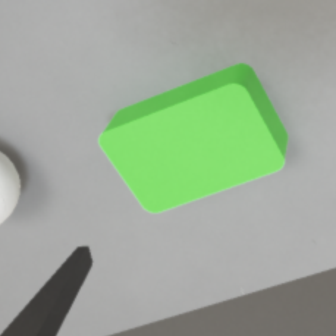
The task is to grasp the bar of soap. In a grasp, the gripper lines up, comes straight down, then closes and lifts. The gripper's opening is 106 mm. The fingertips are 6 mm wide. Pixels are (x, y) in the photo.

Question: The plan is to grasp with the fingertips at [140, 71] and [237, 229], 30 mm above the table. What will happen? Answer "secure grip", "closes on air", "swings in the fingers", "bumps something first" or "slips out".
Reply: closes on air
